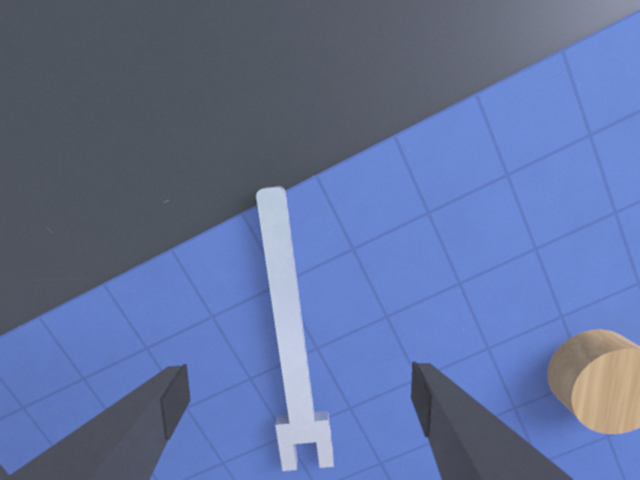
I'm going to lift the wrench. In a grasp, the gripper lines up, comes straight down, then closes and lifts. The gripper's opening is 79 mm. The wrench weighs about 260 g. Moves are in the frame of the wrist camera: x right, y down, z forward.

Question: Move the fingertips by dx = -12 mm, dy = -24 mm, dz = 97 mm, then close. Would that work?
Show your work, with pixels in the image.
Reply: Open fingertips: (225, 282) and (353, 280)
Their height above the table: 6 mm
Way in: clear.
The fingers overlap it by 4 mm from their tips.
Width at the pads: 16 mm
Once gripped, the pads press on it head-on.
Weight: about 260 g
Center of mass: (292, 350), 48 mm horizontally from the middle of where it's gripped
The pads can hold that.
Answer: Yes

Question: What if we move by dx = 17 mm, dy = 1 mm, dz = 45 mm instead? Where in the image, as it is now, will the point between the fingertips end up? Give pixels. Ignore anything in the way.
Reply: (340, 346)

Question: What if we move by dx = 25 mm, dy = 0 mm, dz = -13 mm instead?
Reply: (376, 396)

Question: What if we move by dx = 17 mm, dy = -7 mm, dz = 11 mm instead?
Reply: (345, 352)

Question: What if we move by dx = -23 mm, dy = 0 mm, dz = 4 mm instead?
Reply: (236, 376)

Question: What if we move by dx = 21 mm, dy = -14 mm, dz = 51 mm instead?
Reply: (348, 313)

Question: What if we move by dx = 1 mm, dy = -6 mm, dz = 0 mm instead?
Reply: (302, 365)

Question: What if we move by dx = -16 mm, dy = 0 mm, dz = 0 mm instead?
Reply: (254, 380)

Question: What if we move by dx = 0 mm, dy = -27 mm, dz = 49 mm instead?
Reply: (305, 288)
